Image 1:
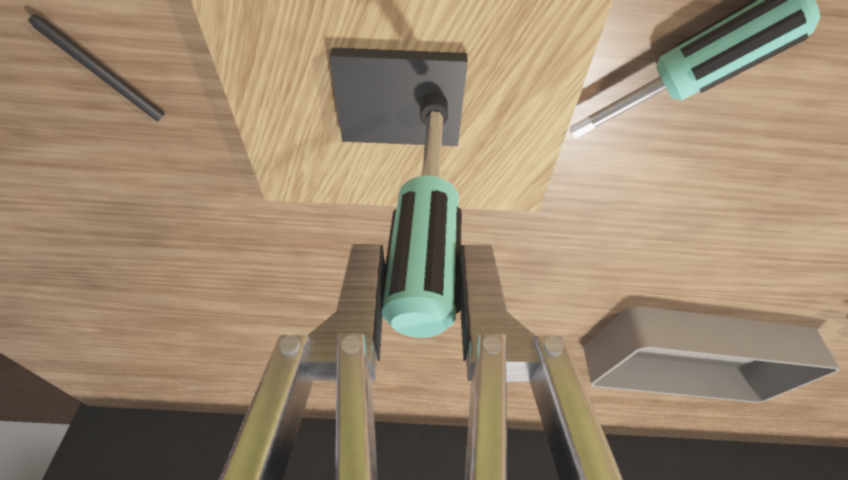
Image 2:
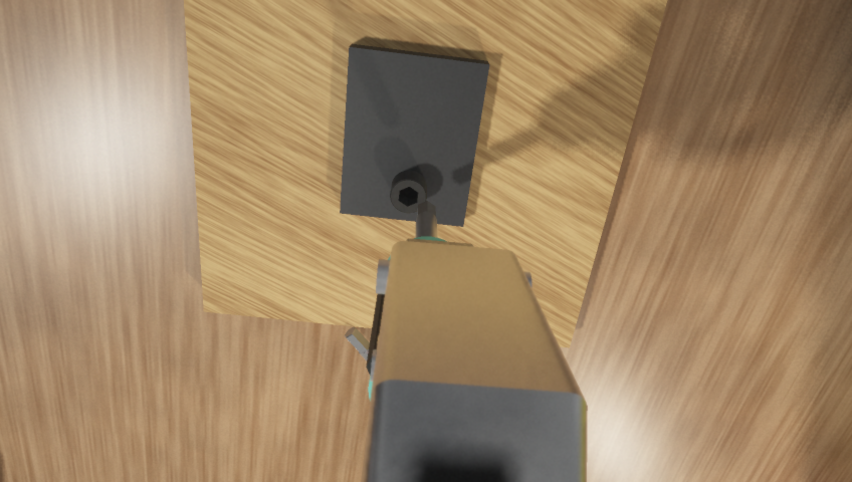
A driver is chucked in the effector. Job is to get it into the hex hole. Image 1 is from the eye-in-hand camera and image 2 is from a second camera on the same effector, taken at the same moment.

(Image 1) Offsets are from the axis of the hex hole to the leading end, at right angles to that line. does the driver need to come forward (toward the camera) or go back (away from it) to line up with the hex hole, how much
back, 6.0 mm
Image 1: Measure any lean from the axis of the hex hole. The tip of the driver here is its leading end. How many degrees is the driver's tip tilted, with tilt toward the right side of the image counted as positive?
2°
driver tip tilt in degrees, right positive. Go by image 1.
2
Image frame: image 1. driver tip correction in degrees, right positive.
-2
